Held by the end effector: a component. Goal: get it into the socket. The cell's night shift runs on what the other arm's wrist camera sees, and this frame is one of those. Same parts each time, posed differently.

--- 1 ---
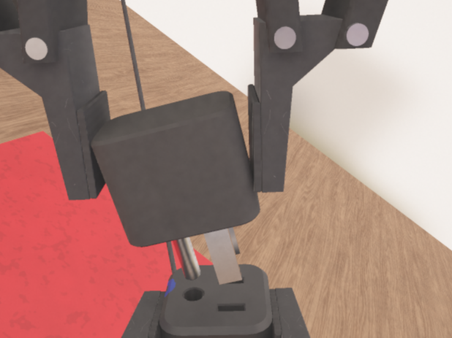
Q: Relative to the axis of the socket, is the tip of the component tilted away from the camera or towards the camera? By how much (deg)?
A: Away, 1.0°
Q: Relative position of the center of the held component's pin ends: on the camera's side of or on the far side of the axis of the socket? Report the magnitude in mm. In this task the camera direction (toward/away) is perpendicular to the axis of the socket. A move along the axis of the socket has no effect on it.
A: Camera's side, 0.4 mm
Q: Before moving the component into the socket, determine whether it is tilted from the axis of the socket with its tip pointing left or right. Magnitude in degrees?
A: Right, 12.0°
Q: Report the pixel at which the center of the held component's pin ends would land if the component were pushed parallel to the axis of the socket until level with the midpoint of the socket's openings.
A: [214, 294]
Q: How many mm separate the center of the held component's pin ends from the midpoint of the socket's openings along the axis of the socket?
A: 7.7 mm

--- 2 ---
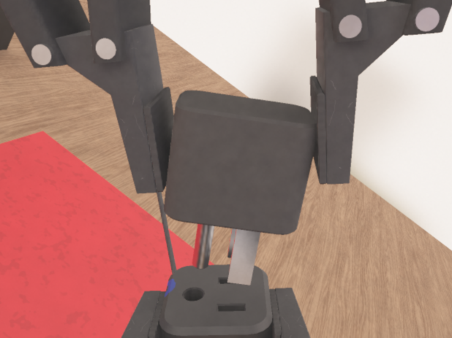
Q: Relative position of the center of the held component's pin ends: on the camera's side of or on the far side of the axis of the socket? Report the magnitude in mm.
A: Far side, 0.7 mm
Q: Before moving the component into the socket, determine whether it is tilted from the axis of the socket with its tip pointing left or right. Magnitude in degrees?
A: Left, 10.8°
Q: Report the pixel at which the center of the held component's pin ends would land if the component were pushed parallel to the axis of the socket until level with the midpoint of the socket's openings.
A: [221, 291]
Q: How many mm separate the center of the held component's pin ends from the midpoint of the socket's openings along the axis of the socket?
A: 8.1 mm

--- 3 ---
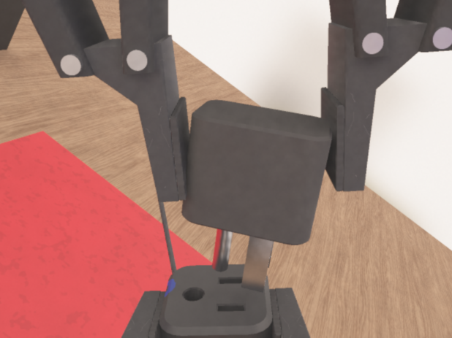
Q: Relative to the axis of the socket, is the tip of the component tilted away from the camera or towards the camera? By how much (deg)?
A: Away, 0.6°
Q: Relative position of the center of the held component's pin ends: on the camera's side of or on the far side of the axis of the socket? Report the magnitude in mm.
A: Far side, 3.5 mm
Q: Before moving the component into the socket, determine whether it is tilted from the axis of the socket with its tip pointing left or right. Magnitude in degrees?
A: Left, 9.6°
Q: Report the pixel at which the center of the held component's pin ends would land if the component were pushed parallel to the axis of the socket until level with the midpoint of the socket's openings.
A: [239, 285]
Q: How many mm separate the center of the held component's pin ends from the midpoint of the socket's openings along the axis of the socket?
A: 4.4 mm

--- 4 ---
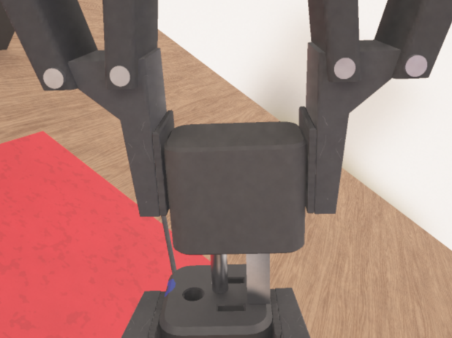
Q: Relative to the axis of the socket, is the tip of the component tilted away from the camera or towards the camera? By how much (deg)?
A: 0.0°
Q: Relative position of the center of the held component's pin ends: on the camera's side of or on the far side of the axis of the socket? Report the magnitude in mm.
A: Far side, 0.9 mm
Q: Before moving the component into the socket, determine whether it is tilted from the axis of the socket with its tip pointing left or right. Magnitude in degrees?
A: 0.0°
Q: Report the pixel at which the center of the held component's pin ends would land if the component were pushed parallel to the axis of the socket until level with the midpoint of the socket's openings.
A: [240, 290]
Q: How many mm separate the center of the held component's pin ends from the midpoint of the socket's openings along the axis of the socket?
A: 0.1 mm

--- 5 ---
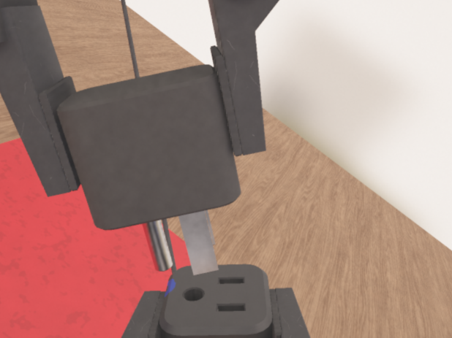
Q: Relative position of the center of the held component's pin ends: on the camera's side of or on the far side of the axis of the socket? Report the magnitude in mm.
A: Camera's side, 8.0 mm
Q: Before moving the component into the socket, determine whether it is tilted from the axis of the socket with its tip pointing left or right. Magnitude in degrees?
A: Right, 8.7°
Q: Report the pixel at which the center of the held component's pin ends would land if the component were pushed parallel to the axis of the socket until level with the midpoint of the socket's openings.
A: [190, 313]
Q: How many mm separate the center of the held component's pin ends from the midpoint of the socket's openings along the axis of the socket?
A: 16.3 mm

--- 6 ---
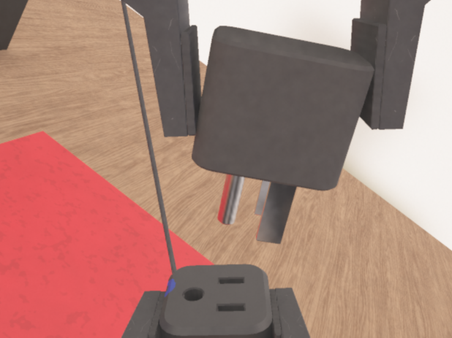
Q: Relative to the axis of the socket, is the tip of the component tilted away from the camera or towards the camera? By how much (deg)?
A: Away, 4.4°
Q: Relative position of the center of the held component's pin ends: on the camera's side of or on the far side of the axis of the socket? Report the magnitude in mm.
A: Camera's side, 3.7 mm
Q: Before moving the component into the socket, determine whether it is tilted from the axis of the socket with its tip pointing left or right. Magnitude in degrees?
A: Left, 12.9°
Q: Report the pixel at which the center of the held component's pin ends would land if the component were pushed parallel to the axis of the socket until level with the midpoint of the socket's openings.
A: [249, 300]
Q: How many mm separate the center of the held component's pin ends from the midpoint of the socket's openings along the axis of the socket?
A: 24.2 mm

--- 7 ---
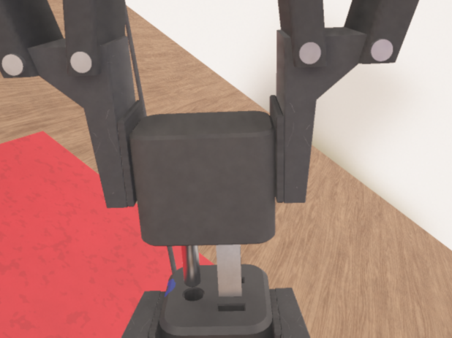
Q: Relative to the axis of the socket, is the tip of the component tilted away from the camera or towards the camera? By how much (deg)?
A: 0.0°
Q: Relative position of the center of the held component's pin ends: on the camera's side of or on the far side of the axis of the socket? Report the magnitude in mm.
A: 0.0 mm
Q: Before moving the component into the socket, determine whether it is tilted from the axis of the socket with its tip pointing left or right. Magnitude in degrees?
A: 0.0°
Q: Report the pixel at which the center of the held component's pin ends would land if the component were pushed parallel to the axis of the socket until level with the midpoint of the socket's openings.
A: [213, 293]
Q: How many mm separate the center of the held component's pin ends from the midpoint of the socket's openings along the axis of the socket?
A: 3.8 mm

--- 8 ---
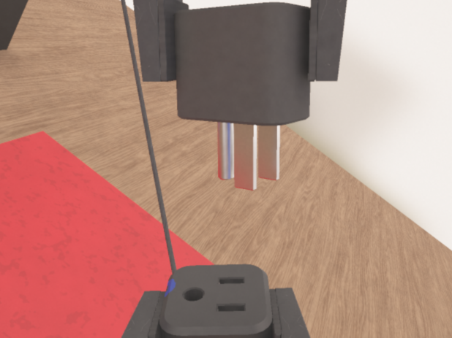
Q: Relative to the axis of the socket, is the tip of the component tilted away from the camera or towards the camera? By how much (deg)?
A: Towards, 7.8°
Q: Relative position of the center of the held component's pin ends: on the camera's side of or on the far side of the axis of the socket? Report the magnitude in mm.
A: Far side, 11.9 mm
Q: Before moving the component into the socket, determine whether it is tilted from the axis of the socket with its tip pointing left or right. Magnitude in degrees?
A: Left, 1.8°
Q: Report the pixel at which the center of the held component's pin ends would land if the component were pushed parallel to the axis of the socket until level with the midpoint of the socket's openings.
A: [245, 269]
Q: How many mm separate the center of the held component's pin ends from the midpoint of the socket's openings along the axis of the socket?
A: 30.2 mm
